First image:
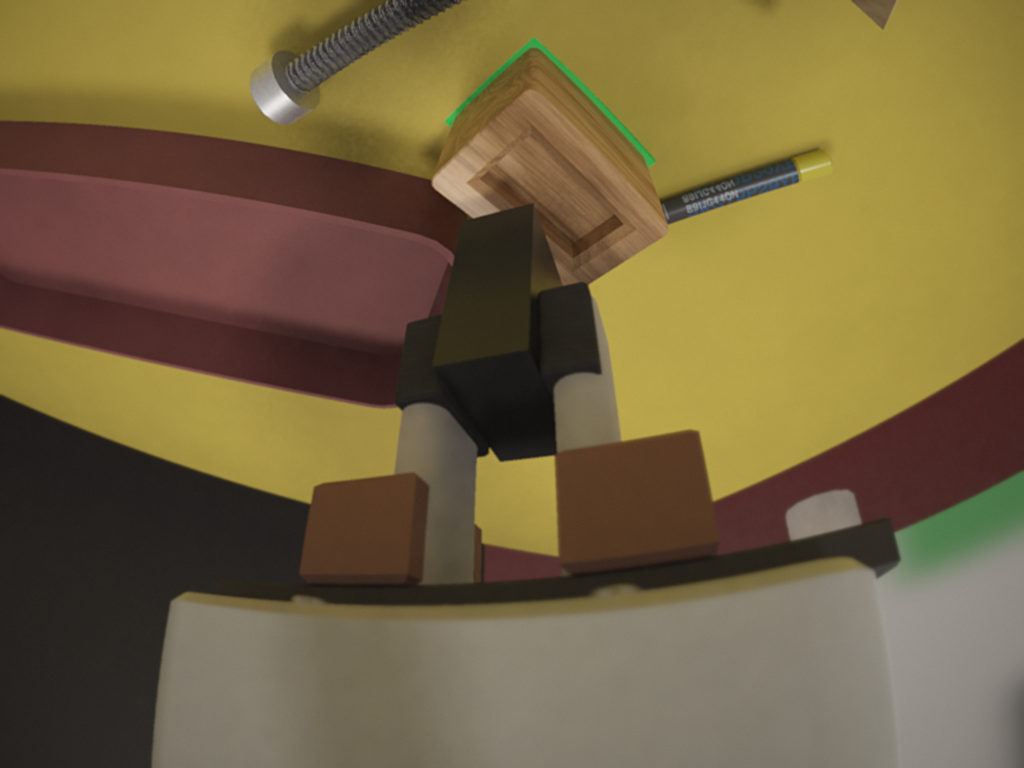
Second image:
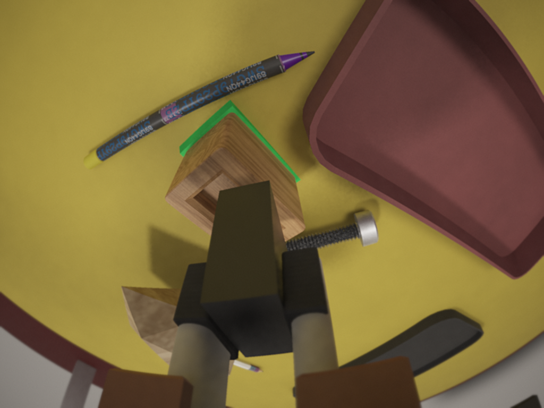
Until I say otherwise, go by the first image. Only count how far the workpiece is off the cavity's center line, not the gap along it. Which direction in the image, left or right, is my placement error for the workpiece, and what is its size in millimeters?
Left, 7.1 mm
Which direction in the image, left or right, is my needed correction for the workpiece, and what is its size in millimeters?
Right, 7.1 mm
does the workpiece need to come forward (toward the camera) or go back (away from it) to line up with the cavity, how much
forward, 7.9 mm
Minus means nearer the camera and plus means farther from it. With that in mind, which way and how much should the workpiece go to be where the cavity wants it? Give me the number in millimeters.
-7.9 mm
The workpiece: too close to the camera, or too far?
Too far
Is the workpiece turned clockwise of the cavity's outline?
Yes.
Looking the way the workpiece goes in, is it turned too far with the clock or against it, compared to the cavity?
With it
